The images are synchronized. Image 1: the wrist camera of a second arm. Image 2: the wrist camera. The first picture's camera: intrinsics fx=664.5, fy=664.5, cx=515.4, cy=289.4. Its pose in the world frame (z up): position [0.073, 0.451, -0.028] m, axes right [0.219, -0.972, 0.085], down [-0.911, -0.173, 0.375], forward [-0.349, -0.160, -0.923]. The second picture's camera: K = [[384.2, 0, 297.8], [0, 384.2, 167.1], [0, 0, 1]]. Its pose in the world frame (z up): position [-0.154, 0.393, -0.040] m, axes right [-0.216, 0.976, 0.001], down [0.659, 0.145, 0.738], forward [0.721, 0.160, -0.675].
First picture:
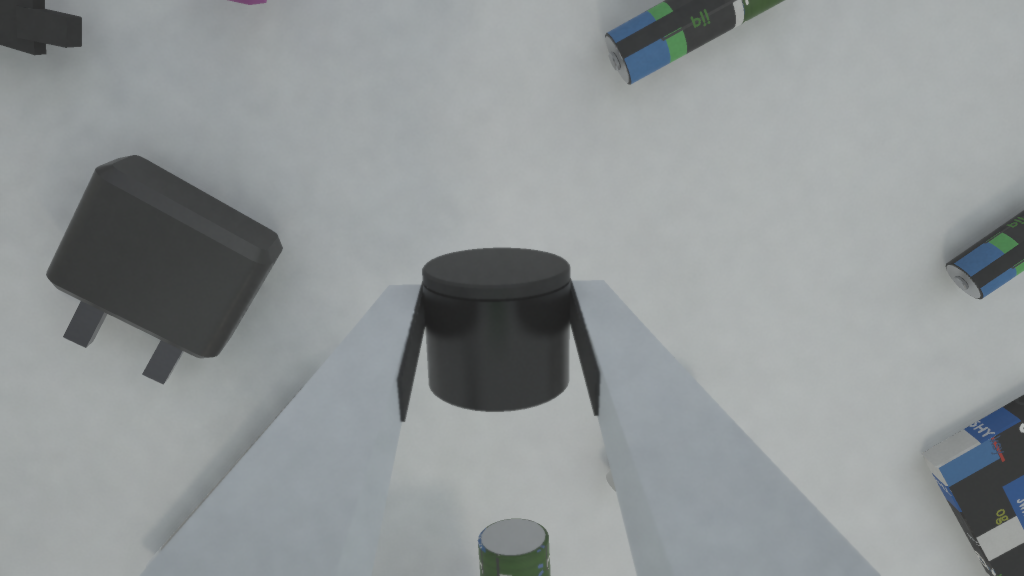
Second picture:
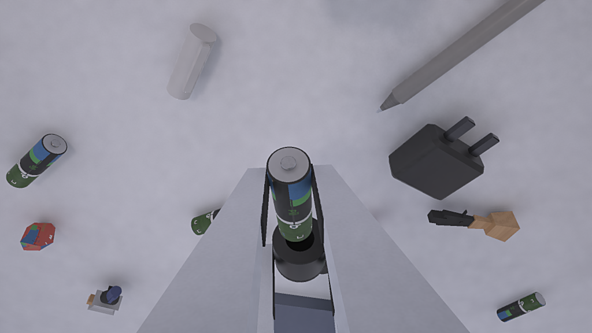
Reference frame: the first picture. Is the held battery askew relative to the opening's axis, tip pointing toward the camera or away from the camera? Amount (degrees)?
Away, 6°
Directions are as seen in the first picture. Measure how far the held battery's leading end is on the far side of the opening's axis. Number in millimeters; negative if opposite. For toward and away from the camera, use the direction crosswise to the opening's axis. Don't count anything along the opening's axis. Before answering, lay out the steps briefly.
The first picture: tip at (513, 536), opening at (499, 379)
The second picture: tip at (295, 226), opening at (299, 238)
Let g be the gap along the axis, d the offset away from the first picture's camera, and s the offset to the right in the first picture
s ≈ 2.2 mm
In the first picture it looks 31.1 mm out along the axis: 0.91 g - 0.42 d = 31.1
In the second picture it looks 5.1 mm out along the axis: 0.46 g + 0.89 d - 0.04 s = 5.1
Solving: g = 29.8 mm, d = -9.6 mm
Answer: -9.6
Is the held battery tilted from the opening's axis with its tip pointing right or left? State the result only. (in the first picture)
Left
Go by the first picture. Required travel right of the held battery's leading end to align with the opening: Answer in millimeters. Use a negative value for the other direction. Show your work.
Tip at (513, 536), opening at (499, 379)
Gap along the axis ≈ 29.8 mm
Pushed straight in, it lands at (510, 401)
Its miss has a component of 11.1 px right
Scale that way ≈ 5.16 px/mm
Offset = 11.1 / 5.16 = 2.2 mm
Answer: -2.2
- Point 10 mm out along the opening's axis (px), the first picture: (500, 424)
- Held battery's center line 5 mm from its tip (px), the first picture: (514, 558)
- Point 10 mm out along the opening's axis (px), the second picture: (299, 228)
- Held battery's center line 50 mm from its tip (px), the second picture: (288, 164)
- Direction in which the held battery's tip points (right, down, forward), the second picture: [0.04, 0.52, 0.85]
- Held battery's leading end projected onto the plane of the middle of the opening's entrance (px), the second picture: (296, 255)
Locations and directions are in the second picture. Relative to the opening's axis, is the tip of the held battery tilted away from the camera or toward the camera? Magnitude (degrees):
Away, 6°
